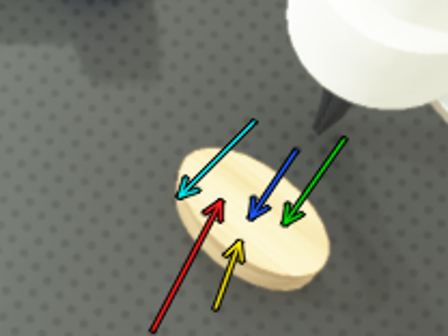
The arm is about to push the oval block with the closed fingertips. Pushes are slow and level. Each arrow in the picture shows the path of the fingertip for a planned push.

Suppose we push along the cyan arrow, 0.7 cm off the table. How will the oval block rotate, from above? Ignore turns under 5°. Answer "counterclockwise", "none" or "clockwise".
counterclockwise
